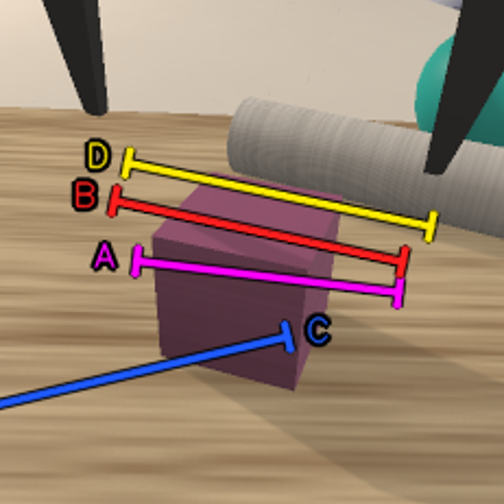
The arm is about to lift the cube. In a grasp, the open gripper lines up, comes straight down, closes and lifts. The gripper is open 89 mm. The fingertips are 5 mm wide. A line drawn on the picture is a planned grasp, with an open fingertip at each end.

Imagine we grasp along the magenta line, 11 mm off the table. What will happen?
It's held firmly, and lifts cleanly.
